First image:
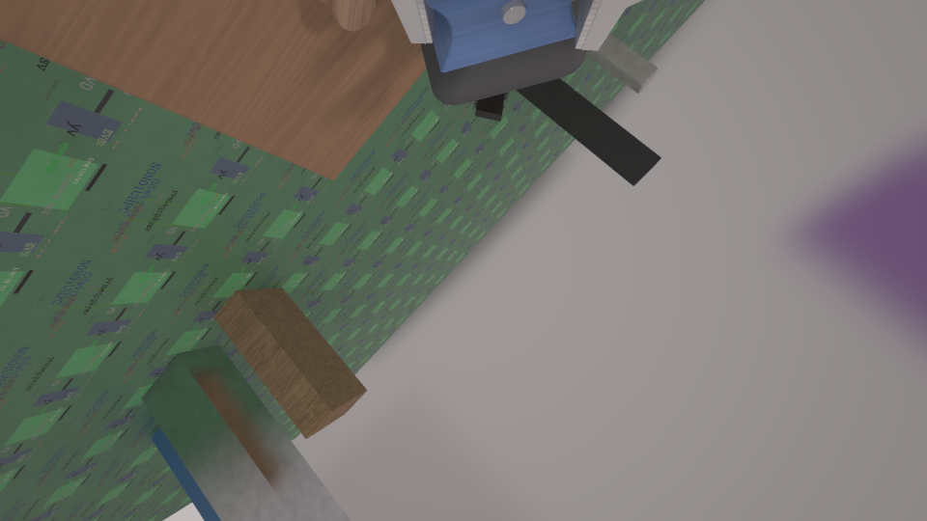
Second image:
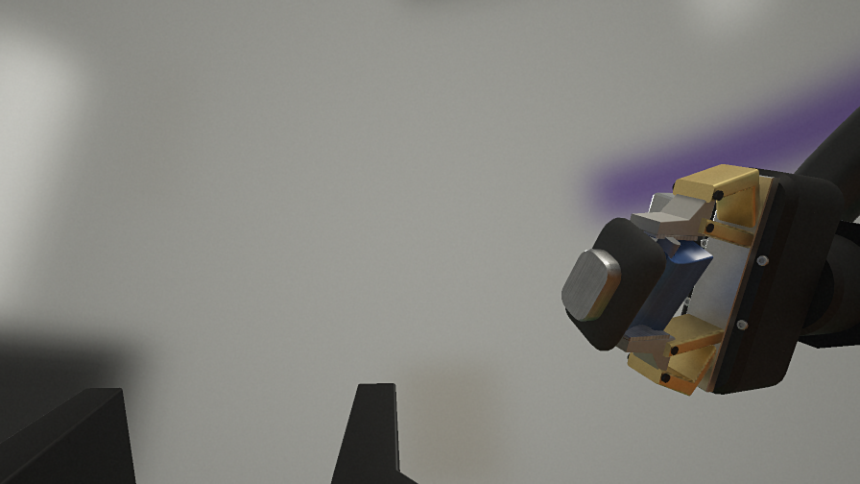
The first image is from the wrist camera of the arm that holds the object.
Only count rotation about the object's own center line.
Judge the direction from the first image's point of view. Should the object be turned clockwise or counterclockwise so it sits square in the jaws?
clockwise
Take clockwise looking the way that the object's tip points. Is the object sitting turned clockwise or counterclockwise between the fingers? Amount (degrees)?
counterclockwise, 19 deg
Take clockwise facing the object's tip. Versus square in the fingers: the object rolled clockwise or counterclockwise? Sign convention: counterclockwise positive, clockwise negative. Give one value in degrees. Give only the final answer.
-19
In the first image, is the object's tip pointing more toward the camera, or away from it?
away
